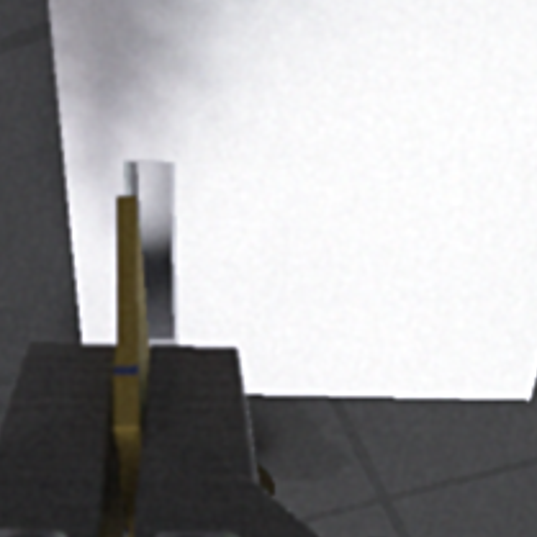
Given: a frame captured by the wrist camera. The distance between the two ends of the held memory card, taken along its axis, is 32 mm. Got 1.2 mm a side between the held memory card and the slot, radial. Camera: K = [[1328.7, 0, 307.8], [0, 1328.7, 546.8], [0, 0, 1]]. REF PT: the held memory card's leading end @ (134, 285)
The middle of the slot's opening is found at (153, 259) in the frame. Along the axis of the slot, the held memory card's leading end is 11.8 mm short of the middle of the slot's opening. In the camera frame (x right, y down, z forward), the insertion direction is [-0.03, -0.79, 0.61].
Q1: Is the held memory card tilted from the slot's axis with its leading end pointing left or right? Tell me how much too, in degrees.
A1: Left, 3°
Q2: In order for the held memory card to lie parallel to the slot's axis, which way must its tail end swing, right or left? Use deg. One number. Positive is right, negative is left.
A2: -3
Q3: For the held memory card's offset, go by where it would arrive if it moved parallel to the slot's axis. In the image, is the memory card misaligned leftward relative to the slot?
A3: Yes
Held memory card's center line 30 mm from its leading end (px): (135, 499)
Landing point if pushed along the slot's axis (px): (139, 215)
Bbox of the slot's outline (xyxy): [128, 164, 174, 342]
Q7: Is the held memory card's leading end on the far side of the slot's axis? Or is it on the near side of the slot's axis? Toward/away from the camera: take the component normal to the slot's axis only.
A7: Near side
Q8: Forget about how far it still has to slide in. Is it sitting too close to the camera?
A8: Yes
